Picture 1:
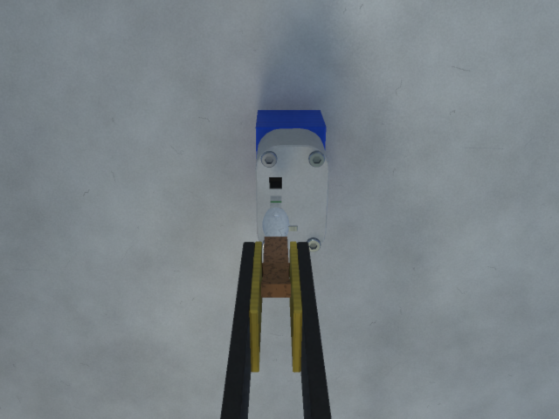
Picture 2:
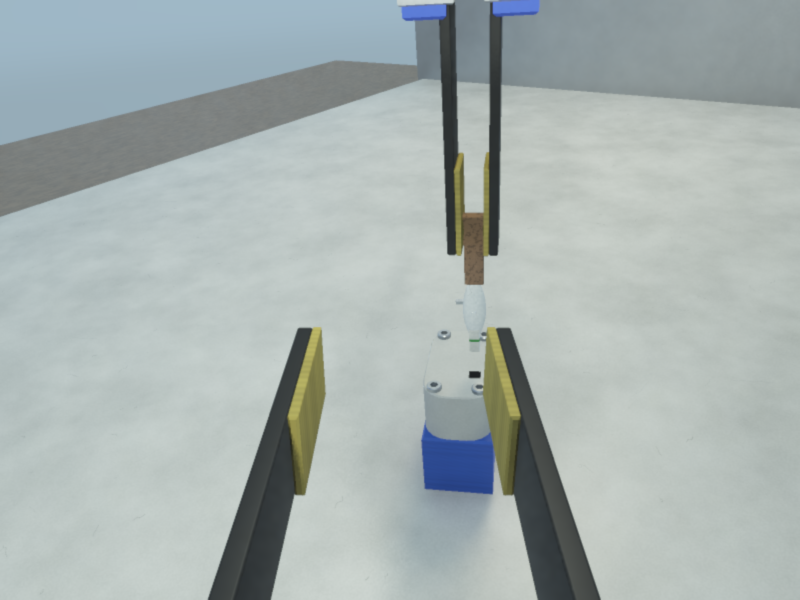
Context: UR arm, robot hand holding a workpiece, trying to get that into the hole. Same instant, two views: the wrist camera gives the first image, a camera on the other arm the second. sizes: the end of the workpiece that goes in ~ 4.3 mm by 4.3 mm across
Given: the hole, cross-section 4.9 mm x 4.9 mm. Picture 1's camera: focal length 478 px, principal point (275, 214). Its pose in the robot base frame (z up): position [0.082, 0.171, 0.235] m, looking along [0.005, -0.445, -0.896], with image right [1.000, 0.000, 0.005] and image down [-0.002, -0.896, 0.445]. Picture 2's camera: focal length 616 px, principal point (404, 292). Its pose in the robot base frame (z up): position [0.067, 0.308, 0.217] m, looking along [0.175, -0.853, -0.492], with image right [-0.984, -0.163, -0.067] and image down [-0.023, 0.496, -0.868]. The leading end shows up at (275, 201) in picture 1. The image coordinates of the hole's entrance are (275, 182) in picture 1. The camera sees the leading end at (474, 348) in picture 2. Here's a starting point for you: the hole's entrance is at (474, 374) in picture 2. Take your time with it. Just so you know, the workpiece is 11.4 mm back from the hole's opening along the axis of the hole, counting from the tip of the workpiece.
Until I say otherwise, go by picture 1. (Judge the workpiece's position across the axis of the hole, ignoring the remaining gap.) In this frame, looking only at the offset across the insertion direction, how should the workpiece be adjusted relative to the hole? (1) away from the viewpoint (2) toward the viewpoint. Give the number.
2

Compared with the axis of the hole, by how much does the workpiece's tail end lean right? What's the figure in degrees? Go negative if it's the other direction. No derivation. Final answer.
0

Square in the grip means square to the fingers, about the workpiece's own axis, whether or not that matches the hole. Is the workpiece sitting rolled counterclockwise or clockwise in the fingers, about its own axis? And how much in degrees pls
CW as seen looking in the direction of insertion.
0°

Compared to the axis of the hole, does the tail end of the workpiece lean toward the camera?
Yes

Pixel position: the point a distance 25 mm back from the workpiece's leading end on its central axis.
(275, 229)

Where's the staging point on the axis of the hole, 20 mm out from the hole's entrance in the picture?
(275, 203)

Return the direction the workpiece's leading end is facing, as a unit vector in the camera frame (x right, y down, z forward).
[0.00, -0.42, 0.91]

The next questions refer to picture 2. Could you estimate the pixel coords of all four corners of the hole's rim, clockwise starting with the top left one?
(469, 371), (480, 371), (480, 378), (468, 377)

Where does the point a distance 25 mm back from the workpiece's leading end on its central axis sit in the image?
(474, 298)

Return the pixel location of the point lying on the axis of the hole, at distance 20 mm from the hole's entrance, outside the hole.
(474, 335)

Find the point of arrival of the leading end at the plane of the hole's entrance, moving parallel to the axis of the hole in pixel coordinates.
(475, 370)

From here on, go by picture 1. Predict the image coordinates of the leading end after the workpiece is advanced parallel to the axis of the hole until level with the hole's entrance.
(275, 189)
